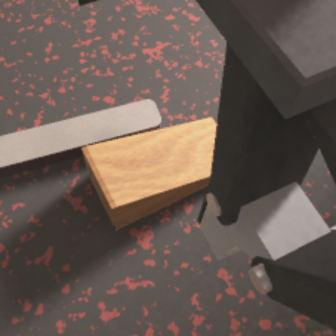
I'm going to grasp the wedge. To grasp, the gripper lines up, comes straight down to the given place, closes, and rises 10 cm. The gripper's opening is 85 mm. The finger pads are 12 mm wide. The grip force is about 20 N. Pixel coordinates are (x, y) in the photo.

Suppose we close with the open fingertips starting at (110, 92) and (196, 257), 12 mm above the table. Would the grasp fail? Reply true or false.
false
